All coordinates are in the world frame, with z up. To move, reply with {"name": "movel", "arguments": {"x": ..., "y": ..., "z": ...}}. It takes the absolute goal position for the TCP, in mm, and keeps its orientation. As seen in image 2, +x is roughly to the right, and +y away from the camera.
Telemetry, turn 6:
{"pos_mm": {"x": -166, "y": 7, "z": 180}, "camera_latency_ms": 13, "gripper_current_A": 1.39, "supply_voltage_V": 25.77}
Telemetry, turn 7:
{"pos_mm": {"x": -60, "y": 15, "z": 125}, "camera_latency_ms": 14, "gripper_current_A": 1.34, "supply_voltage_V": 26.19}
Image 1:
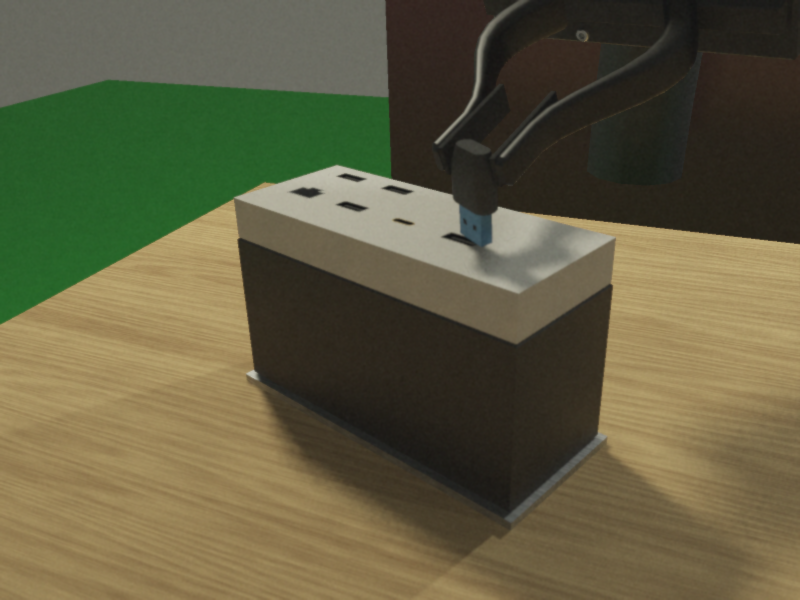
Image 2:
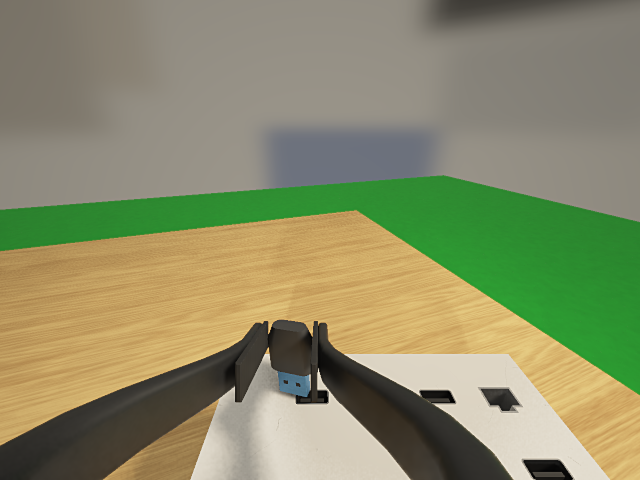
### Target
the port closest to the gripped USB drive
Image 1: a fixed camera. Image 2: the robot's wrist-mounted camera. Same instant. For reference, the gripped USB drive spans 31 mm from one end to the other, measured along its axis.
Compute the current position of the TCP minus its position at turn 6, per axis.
{"x": 106, "y": 8, "z": -55}
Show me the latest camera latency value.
14 ms
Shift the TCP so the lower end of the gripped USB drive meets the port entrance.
{"name": "movel", "arguments": {"x": -53, "y": 14, "z": 122}}
